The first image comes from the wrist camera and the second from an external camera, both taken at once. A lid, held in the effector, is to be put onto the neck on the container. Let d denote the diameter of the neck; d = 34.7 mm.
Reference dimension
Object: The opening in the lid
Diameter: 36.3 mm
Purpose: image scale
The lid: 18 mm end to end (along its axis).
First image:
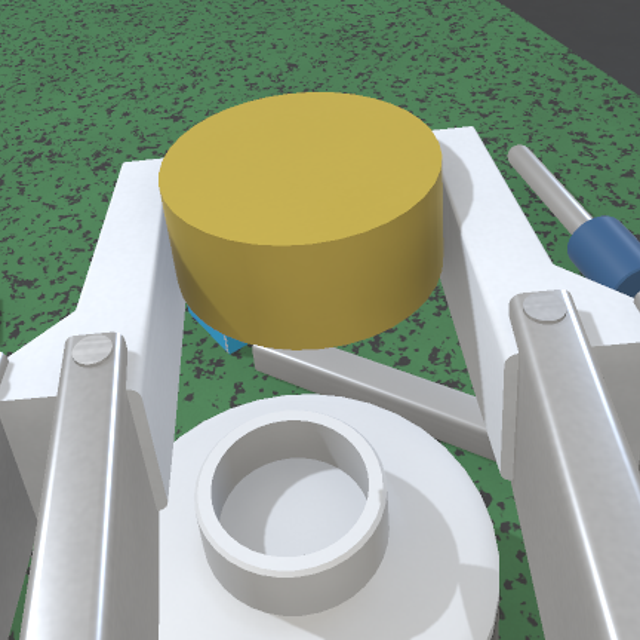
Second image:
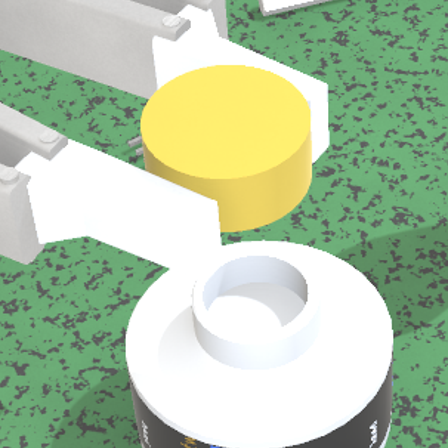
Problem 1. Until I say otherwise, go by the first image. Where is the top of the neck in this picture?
[289, 483]
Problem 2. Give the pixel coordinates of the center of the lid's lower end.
[308, 256]
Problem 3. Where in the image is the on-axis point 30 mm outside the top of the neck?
[272, 361]
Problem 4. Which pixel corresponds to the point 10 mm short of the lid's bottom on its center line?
[302, 202]
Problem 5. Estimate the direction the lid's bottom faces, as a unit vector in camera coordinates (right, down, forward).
[0.11, 0.87, 0.48]
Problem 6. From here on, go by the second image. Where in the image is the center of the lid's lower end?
[229, 174]
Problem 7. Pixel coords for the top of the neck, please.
[255, 293]
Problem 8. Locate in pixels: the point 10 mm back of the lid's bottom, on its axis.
[227, 143]
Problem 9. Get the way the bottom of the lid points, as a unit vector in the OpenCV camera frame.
[0.04, 0.67, 0.74]
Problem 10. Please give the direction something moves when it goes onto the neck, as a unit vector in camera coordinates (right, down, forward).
[0.05, 0.67, 0.74]
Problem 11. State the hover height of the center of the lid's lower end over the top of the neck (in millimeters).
50.2
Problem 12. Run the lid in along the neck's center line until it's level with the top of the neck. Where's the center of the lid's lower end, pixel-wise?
[241, 312]
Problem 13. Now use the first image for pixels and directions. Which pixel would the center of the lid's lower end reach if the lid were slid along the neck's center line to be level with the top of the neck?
[331, 477]
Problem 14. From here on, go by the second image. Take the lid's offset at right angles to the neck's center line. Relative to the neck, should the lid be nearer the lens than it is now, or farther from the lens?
Farther
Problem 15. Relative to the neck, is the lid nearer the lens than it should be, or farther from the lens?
Nearer
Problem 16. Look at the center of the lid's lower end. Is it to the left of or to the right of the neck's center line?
Left
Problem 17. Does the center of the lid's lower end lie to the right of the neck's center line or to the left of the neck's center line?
Left
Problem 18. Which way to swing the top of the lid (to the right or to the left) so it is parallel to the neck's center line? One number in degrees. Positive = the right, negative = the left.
0
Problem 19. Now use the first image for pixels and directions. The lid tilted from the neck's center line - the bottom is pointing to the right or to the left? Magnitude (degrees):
0 degrees
